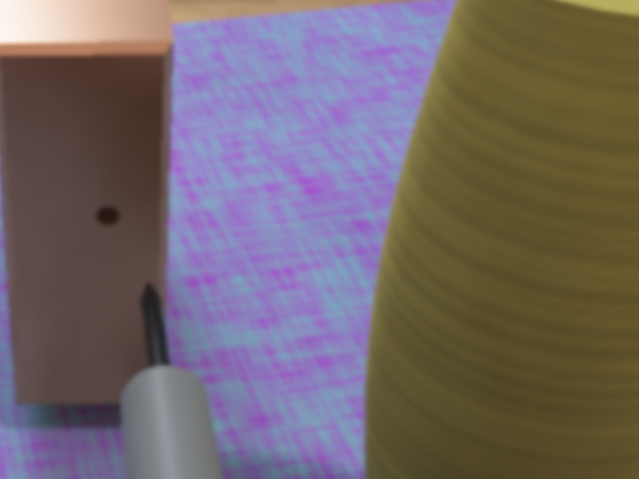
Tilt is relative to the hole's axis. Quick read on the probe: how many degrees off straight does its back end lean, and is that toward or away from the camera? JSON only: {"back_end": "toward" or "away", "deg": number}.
{"back_end": "toward", "deg": 3}
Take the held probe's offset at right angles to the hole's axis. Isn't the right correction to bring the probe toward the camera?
No
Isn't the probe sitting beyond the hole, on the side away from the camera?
No
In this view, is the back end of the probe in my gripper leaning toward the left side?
No
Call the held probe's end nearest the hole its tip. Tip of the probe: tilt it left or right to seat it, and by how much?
Right by 2°
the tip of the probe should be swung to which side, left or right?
right
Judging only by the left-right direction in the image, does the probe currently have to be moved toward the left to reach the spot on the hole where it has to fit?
Yes
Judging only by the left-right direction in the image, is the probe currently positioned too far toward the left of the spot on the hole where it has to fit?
No
